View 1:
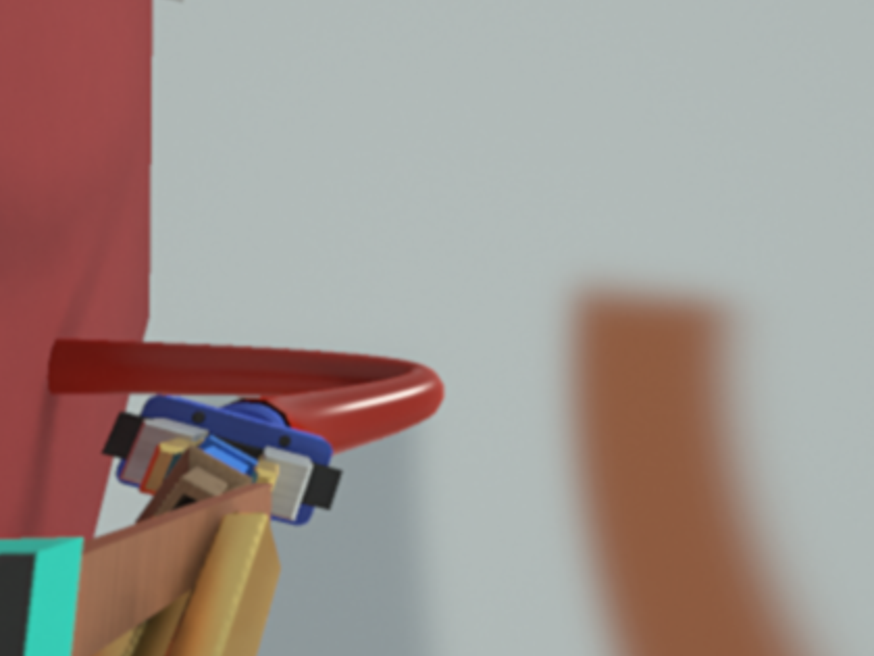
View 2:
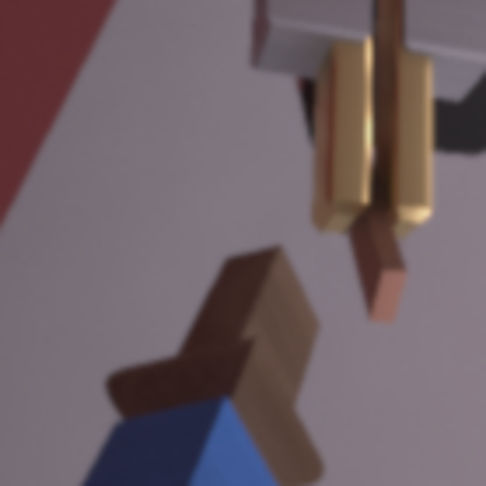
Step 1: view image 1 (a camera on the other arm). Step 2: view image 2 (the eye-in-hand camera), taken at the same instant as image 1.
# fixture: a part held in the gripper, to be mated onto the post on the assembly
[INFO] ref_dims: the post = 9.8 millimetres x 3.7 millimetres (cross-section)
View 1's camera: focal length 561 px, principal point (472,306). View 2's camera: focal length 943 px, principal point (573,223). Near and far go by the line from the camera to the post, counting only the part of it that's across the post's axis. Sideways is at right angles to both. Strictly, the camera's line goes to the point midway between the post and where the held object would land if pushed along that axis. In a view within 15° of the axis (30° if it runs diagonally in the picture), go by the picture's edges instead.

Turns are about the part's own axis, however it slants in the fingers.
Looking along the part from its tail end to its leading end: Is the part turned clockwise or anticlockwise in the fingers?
anticlockwise
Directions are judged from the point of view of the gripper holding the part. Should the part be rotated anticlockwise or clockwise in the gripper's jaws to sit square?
clockwise
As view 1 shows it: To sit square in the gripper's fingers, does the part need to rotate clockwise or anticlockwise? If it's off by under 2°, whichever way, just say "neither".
anticlockwise
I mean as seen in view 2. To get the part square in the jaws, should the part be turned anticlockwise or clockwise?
clockwise
